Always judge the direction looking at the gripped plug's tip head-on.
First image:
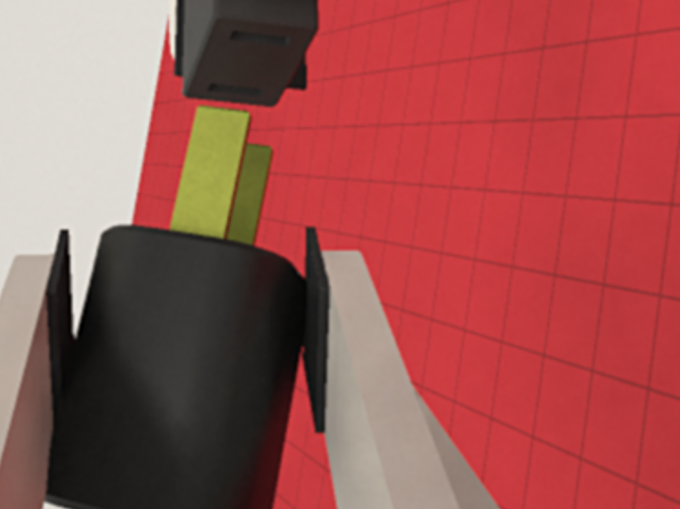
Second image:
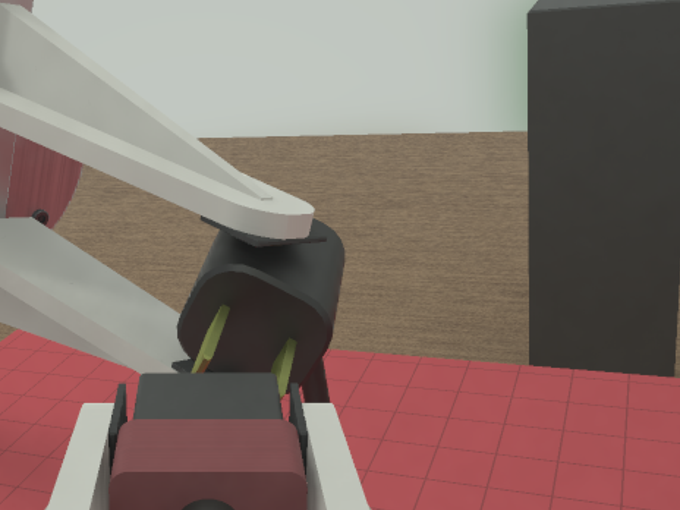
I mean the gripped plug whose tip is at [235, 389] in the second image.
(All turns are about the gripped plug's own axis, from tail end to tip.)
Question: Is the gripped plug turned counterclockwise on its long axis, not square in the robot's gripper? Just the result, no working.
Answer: no

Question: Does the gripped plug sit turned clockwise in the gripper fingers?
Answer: yes
